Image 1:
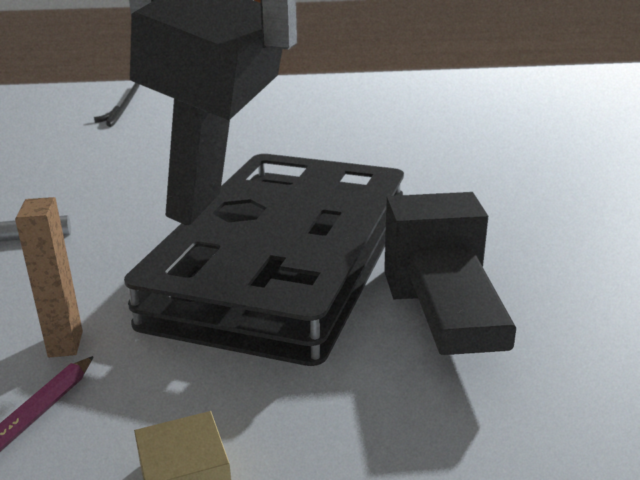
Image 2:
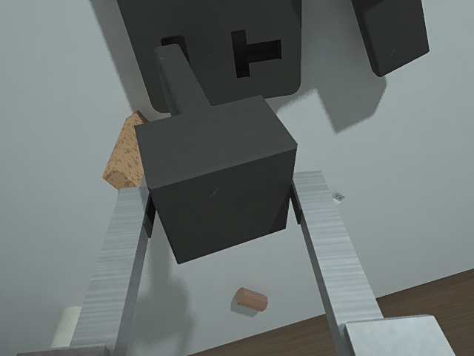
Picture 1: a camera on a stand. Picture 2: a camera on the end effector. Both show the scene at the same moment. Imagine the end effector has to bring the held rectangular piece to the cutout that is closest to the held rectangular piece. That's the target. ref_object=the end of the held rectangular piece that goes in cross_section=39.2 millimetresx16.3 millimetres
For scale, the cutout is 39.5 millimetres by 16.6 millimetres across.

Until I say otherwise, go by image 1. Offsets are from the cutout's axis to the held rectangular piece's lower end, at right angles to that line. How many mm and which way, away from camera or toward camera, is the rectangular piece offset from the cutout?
5.4 mm away from the camera.

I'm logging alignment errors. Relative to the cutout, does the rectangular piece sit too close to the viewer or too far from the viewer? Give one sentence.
It sits too far from the viewer.

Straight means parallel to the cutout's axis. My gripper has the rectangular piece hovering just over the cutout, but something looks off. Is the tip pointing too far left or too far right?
Too far left.

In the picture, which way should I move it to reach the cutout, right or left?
left

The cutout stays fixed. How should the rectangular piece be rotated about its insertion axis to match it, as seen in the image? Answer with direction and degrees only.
counterclockwise 3.3 degrees

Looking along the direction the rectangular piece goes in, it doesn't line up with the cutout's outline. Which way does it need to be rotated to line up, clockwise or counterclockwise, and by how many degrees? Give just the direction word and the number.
counterclockwise 3.3

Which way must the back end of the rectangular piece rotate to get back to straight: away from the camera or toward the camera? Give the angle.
Away from the camera, 14.9°
